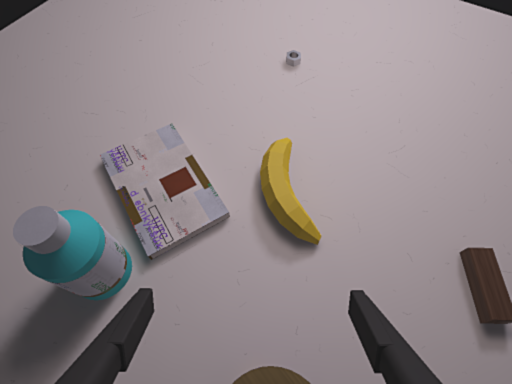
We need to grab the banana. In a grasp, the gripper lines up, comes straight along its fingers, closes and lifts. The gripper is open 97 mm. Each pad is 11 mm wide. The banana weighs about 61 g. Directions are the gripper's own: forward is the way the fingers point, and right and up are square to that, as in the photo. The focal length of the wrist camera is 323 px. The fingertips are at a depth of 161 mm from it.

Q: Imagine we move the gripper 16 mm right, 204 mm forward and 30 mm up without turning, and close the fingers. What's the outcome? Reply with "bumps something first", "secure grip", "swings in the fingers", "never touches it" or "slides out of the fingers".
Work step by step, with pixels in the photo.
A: Open fingertips: [223, 163] and [312, 164]
Their height above the table: 15 mm
Way in: clear.
The fingers overlap it by 22 mm from their tips.
Width at the pads: 29 mm
Once gripped, the pads press on it head-on.
Weight: about 61 g
Center of mass: [282, 186]
The pads can hold that.
Answer: secure grip

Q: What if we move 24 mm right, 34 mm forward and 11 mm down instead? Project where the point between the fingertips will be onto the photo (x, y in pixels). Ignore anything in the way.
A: [291, 283]

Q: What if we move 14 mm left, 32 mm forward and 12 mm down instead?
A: [228, 287]

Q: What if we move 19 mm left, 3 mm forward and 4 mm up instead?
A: [214, 291]

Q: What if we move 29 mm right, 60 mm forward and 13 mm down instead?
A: [293, 265]

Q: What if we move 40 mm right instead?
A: [332, 301]

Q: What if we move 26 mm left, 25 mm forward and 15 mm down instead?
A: [206, 296]

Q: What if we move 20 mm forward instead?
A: [251, 279]

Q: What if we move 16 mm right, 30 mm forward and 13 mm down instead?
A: [278, 289]
